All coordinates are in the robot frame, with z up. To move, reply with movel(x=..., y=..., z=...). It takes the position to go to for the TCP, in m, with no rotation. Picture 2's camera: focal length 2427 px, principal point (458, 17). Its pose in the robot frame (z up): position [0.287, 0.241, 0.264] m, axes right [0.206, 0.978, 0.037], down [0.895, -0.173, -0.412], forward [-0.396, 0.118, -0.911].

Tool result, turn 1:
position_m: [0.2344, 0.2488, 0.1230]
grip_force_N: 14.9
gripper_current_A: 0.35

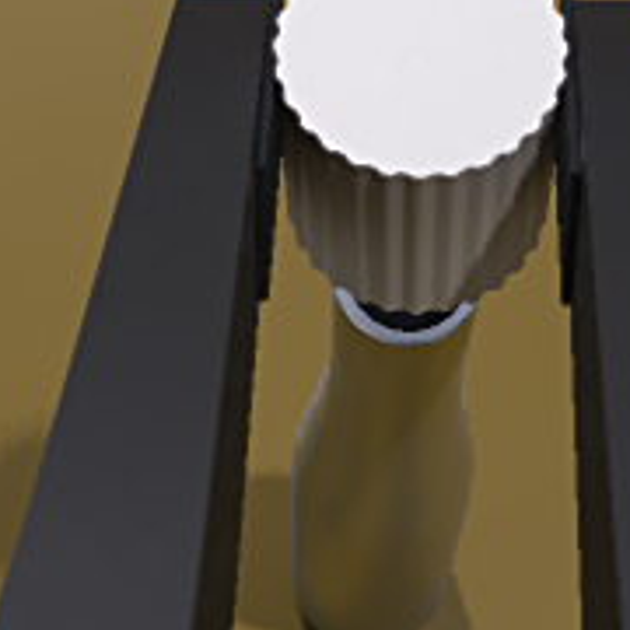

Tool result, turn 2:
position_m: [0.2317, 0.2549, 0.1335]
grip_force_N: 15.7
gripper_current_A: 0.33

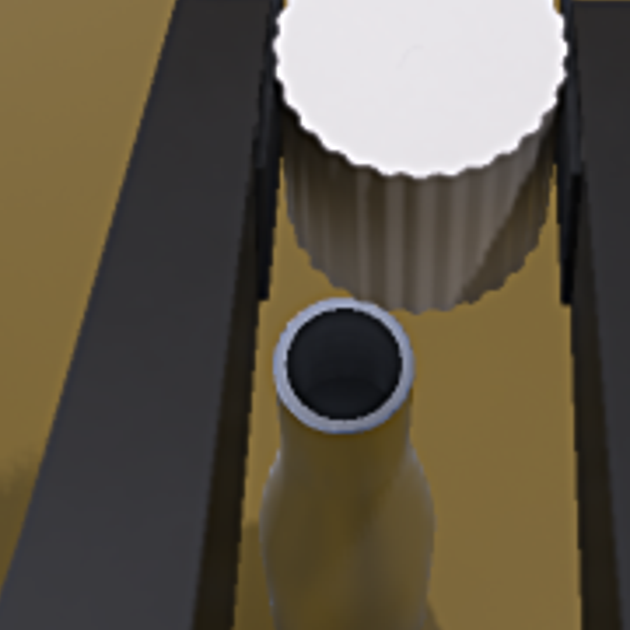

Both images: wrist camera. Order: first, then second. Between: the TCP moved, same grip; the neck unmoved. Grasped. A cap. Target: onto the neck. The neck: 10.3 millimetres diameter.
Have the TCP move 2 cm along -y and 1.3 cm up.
movel(x=0.2317, y=0.2349, z=0.1465)
